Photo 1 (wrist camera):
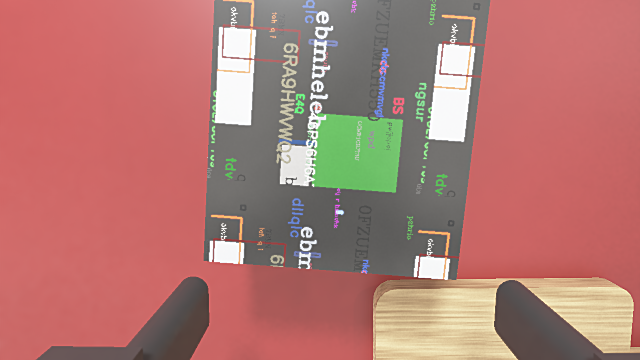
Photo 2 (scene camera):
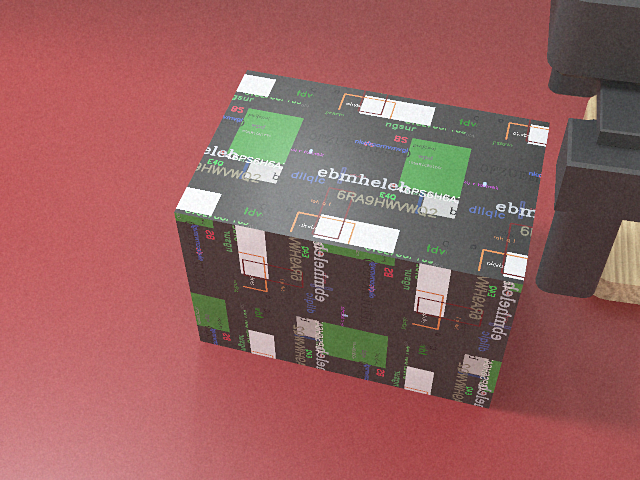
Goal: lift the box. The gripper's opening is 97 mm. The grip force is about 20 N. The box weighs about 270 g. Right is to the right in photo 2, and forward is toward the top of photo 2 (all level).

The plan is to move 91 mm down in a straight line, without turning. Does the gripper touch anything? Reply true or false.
true
